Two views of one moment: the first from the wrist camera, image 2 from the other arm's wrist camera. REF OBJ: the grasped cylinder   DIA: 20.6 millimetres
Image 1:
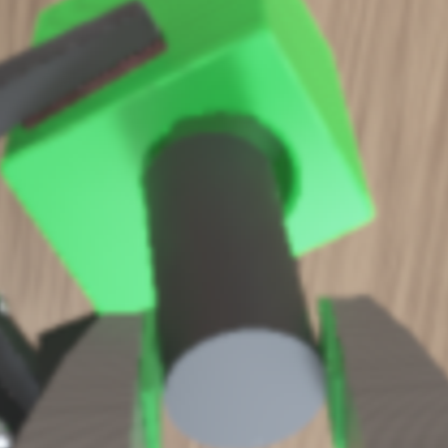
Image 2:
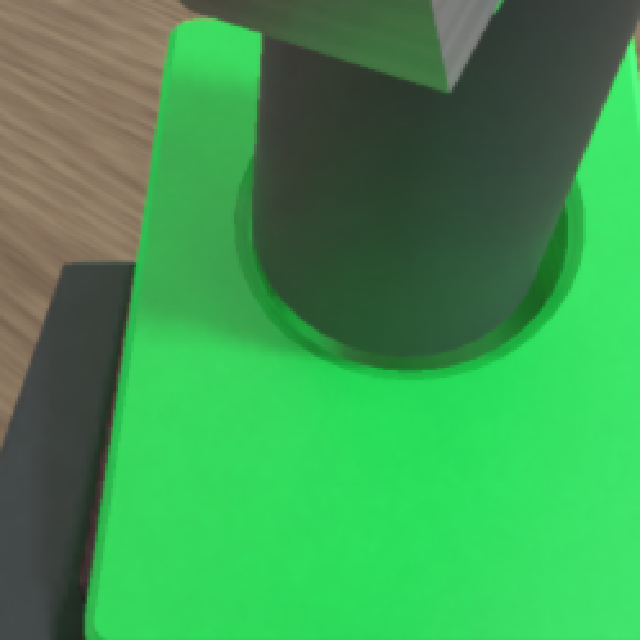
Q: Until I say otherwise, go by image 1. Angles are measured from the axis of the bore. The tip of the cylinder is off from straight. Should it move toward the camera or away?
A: away
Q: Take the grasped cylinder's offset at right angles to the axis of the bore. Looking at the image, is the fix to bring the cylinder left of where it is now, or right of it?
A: The fix is to bring it right.
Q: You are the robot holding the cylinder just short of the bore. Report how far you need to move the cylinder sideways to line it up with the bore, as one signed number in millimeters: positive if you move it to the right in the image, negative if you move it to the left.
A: +2 mm
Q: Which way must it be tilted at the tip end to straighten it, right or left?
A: right
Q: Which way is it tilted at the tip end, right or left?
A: left
